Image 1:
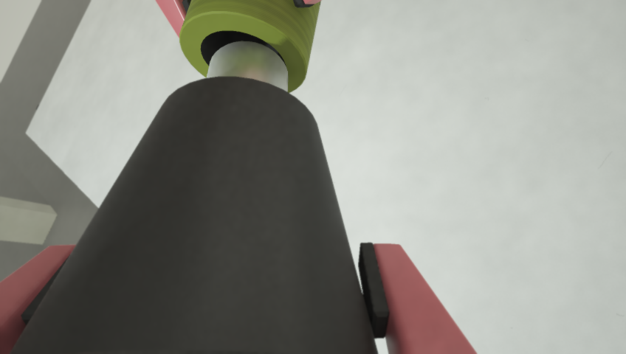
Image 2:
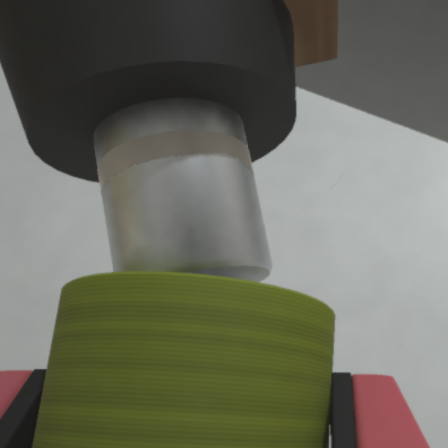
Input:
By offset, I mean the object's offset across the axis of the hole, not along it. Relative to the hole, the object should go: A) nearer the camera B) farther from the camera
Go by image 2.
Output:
A
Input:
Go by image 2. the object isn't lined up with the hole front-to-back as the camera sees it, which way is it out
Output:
back, away from the camera
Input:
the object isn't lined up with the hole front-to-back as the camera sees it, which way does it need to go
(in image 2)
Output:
forward, toward the camera
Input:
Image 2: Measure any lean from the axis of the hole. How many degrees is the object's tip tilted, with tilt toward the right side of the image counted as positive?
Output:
16°
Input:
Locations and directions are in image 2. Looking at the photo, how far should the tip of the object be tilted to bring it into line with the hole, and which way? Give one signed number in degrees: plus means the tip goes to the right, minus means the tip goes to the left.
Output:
-16°
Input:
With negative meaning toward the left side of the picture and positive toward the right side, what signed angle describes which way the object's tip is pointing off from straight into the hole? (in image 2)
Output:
+16°
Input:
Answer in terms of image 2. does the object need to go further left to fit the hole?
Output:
no
